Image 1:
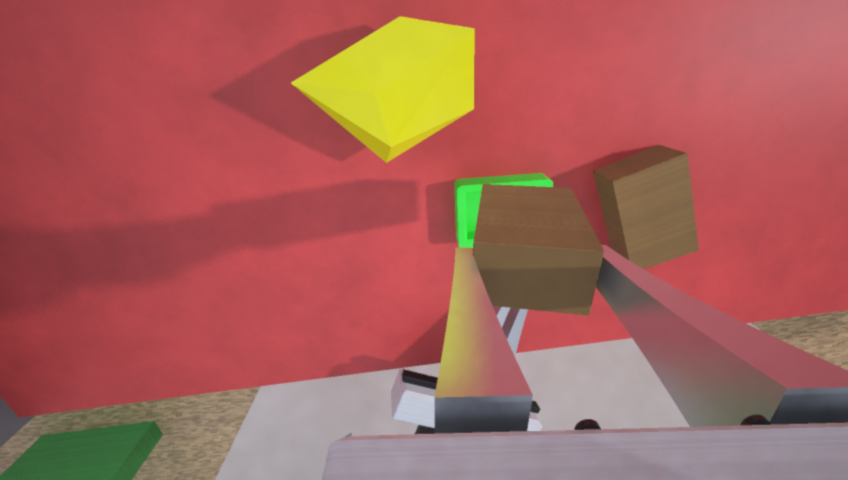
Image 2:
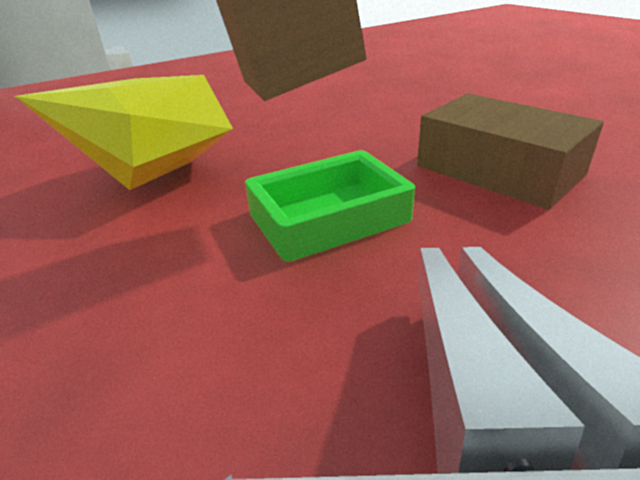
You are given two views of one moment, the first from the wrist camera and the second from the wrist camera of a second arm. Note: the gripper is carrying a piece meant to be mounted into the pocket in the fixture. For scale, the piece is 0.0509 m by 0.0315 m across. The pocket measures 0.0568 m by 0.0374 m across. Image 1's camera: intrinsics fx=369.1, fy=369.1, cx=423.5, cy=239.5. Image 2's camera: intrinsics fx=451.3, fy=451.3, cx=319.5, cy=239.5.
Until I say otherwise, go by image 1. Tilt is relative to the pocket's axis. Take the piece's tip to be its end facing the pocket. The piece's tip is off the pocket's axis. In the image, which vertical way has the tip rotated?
Up

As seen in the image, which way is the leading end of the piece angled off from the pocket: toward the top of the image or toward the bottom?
top

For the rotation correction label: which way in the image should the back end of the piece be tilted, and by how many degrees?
Right, 12.1°

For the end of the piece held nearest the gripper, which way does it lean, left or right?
left

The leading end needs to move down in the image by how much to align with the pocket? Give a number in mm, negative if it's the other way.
22.0

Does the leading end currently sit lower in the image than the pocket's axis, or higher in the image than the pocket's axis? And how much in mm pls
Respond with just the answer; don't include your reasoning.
higher, 22.0 mm
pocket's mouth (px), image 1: (504, 215)
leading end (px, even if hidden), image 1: (523, 210)
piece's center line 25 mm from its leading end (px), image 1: (525, 226)
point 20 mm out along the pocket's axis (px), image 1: (510, 225)
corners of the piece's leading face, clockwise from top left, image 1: (483, 184), (569, 188), (561, 235), (480, 230)
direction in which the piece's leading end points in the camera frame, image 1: [0.19, -0.43, 0.88]
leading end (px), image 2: (303, 71)
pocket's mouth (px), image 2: (327, 182)
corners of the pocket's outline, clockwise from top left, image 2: (260, 181), (358, 156), (397, 184), (289, 215)
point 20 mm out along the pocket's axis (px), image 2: (326, 144)
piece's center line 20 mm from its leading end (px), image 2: (292, 27)
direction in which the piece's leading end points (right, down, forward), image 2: [0.23, 0.73, 0.64]
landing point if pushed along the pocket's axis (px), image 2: (309, 165)
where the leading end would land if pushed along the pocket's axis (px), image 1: (505, 187)
